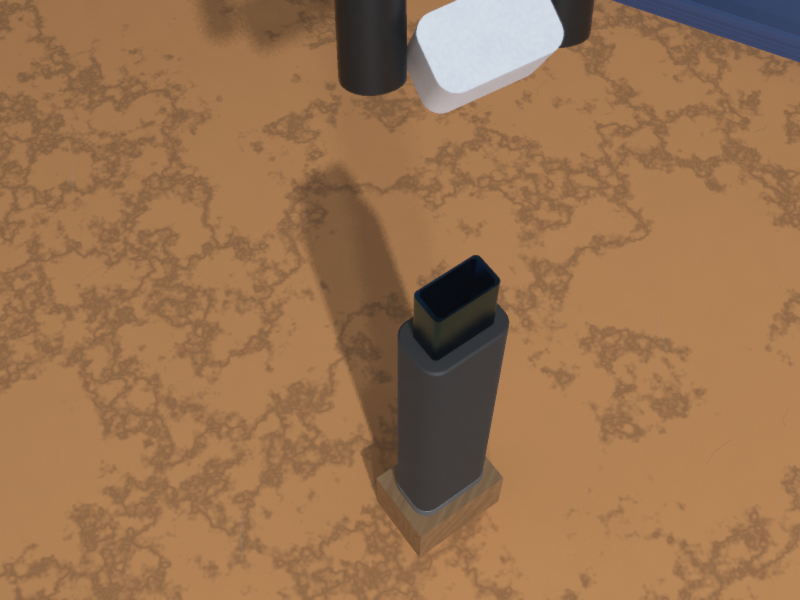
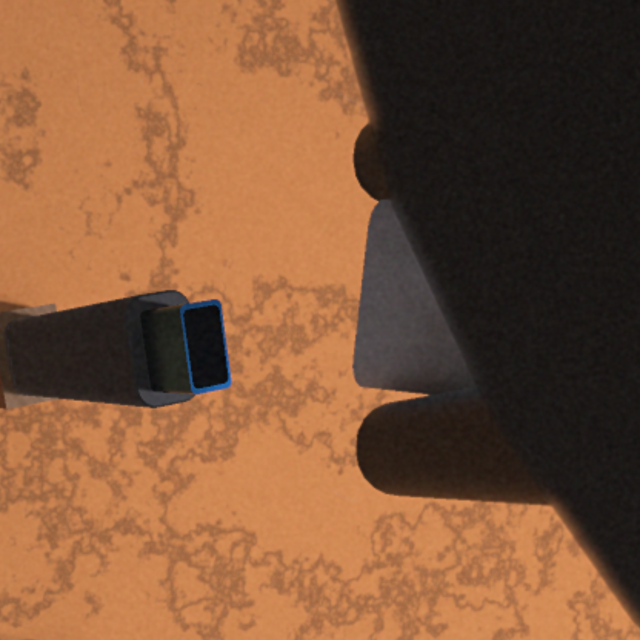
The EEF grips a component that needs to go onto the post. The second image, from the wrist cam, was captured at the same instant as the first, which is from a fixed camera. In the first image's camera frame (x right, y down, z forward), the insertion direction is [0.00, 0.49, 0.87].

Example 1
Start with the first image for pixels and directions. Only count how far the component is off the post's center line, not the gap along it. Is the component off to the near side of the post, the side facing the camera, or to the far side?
far

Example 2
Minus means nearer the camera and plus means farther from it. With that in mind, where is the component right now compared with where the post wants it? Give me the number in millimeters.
+11.7 mm

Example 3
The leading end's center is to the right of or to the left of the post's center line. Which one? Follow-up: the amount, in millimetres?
Left, 1.3 mm

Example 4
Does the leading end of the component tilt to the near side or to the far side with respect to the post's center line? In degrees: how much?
Far side, 27°

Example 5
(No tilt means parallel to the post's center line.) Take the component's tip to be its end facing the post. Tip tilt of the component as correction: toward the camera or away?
As correction, the tip should be tilted 27° toward the camera.

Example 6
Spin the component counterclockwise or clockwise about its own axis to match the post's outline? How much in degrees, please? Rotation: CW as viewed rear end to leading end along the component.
Counterclockwise, 9°

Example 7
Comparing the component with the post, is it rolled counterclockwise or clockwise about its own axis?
Clockwise

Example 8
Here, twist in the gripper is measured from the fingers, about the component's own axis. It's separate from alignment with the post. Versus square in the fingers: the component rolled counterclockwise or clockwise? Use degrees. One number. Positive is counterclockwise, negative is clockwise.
8

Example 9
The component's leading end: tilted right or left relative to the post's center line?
Left

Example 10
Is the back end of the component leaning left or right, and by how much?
Right, 9°

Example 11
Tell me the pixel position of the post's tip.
(457, 287)

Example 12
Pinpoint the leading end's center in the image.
(471, 58)

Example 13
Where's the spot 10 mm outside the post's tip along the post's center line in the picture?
(459, 265)

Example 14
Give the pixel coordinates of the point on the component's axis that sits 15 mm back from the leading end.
(486, 38)

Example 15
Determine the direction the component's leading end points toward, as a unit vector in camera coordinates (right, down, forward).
[-0.12, 0.03, 0.99]

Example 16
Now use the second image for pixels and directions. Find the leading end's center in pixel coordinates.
(382, 295)

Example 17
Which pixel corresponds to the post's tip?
(206, 346)

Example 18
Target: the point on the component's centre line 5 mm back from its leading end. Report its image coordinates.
(420, 297)

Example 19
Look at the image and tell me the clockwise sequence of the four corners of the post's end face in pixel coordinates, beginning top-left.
(179, 305), (220, 298), (232, 387), (192, 395)

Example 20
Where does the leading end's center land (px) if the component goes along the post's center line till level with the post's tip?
(162, 322)

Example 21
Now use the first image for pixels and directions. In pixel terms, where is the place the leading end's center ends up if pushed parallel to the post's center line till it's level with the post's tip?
(455, 245)
